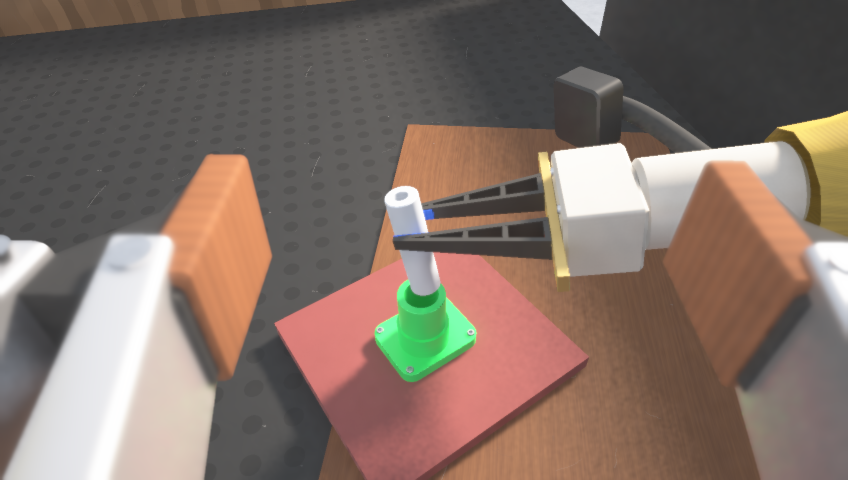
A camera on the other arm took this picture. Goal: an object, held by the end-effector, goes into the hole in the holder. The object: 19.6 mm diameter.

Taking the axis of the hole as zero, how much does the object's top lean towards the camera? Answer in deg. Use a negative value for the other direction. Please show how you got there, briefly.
Tip at x=425, y=284
50 mm back along its center line: x=409, y=225
If it were straight, that would be at x=423, y=227
The difference has a component of 3.7 px further from the camera
At about 1.16 px/mm, that's 3.7 / 1.16 = 3.2 mm
Its top leans asin(3.2 / 50) = 4° that way, so its tip points nearer to the camera
=> -4
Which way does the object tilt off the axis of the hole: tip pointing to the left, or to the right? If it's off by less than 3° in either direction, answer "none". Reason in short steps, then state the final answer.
Tip at x=425, y=284
50 mm back along its center line: x=409, y=225
If it were straight, that would be at x=423, y=227
The difference has a component of 13.8 px to the left
At about 1.71 px/mm, that's 13.8 / 1.71 = 8.1 mm
Its top leans asin(8.1 / 50) = 9° that way, so its tip points to the right
=> Right
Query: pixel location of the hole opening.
x=421, y=294
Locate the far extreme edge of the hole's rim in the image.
x=420, y=281
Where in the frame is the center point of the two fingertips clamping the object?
x=396, y=228
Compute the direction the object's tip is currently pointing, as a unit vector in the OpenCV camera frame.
[0.19, 0.73, 0.65]
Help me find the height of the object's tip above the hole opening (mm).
10.3
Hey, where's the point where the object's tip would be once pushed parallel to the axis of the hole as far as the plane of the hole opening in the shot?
x=426, y=294
